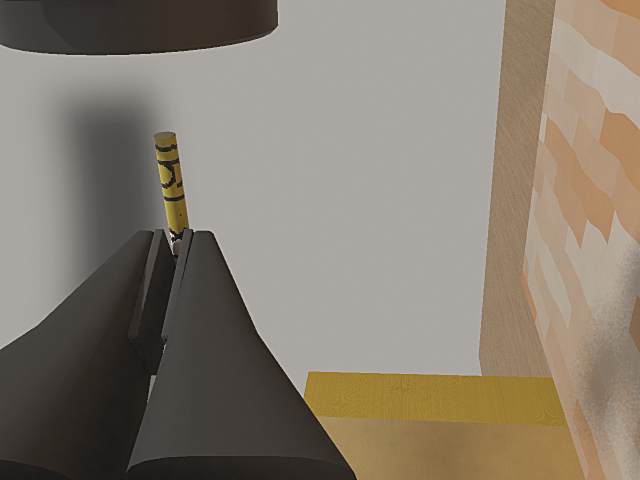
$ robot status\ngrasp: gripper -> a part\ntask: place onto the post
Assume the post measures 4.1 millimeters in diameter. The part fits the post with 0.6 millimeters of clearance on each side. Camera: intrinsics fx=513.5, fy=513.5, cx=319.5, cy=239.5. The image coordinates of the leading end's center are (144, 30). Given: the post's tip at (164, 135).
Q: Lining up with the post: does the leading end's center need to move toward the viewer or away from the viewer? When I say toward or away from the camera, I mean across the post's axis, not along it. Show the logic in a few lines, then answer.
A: Leading end at (144, 30), post at (164, 135)
Gap along the axis ≈ 17.2 mm
Pushed straight on, it lands at (159, 121)
Its miss has a component of 13.7 px away from the viewer
Scale that way ≈ 1.58 px/mm
Offset = 13.7 / 1.58 = 8.7 mm
So: Toward

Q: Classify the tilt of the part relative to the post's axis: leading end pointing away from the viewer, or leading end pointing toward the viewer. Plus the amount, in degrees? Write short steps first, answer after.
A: If it were straight, the part would be seen about 82° from end-on
It's seen about 82° from end-on
Its back end leans 82 - 82 = 0°
So: 0 degrees

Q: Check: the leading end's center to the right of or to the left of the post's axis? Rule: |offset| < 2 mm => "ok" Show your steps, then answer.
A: Leading end at (144, 30), post at (164, 135)
Gap along the axis ≈ 17.2 mm
Pushed straight on, it lands at (159, 121)
Its miss has a component of 3.0 px to the left
Scale that way ≈ 5.34 px/mm
Offset = 3.0 / 5.34 = 0.6 mm
So: ok

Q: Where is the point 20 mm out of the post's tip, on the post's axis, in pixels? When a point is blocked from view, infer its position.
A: (146, 20)
